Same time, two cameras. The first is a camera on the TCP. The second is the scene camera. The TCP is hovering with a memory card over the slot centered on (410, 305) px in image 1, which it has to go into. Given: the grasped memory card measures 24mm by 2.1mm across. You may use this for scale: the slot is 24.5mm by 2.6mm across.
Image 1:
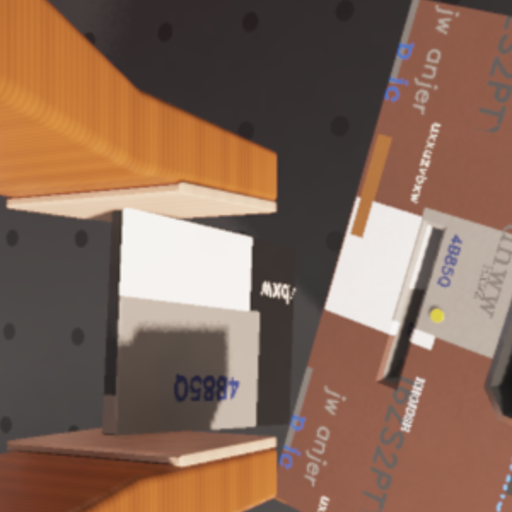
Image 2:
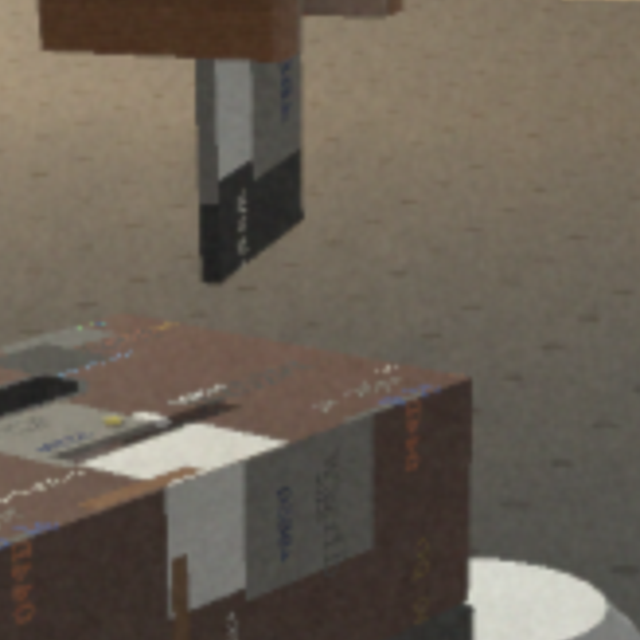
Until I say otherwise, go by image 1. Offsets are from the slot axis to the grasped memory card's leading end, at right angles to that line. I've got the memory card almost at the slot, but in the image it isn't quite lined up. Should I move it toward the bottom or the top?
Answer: top
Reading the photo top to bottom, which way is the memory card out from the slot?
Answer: Toward the bottom
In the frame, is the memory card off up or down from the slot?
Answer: down
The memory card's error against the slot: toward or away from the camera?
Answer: Away
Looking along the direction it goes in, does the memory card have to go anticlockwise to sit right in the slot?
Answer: No
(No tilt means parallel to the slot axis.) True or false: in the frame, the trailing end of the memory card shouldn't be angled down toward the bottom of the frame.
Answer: False
